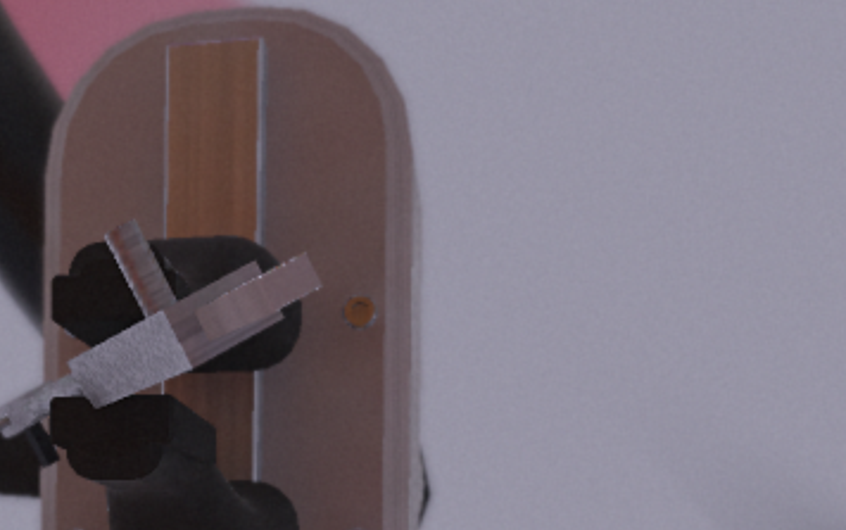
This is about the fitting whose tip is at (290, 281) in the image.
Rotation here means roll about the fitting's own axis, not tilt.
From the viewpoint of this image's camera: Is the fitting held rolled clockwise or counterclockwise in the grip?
counterclockwise
